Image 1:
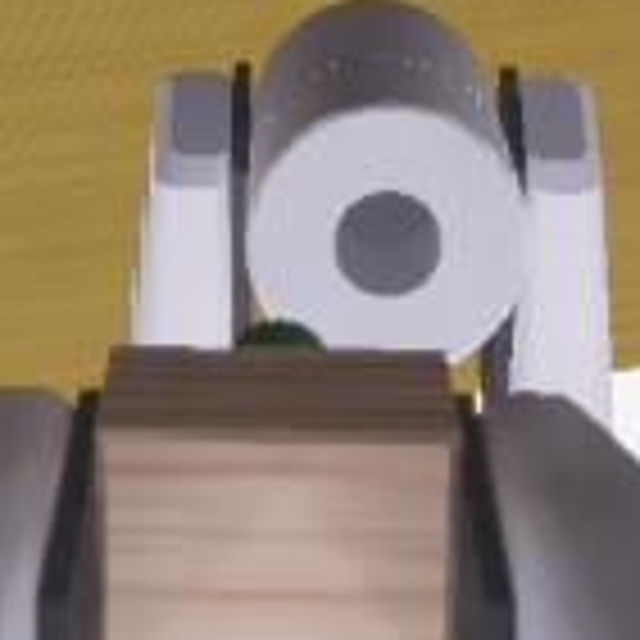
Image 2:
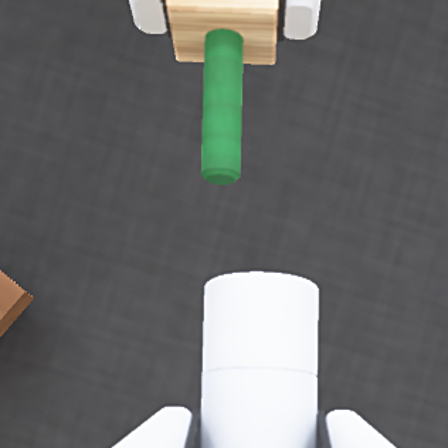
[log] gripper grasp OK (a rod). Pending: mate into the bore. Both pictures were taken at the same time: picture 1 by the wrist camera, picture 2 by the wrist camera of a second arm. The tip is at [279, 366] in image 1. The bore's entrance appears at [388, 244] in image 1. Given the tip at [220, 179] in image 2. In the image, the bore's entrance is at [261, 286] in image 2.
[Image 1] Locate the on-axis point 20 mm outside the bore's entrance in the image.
[399, 336]
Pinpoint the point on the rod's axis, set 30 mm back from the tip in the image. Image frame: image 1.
[276, 549]
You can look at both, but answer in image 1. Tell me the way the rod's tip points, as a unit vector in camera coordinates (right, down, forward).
[-0.03, -0.35, 0.94]
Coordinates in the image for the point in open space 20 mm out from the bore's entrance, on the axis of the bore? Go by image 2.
[264, 164]
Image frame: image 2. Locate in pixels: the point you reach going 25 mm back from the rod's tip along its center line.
[224, 27]
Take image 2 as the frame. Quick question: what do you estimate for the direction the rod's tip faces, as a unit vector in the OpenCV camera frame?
[-0.02, 0.99, -0.11]
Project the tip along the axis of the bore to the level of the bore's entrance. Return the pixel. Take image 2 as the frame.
[217, 280]
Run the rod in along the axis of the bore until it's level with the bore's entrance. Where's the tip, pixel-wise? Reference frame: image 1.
[279, 290]
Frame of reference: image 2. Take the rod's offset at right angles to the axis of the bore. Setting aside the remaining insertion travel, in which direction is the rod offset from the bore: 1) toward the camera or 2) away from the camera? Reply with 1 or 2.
1
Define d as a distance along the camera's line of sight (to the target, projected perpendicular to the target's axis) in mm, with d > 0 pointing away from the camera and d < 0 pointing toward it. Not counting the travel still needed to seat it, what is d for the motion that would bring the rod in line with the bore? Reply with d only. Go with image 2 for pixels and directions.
2.9
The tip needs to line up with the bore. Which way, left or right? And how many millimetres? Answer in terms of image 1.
Right, 6.9 mm
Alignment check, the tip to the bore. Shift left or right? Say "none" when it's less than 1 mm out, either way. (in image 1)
Right
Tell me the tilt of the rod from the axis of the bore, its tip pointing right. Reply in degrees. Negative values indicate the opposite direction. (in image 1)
0
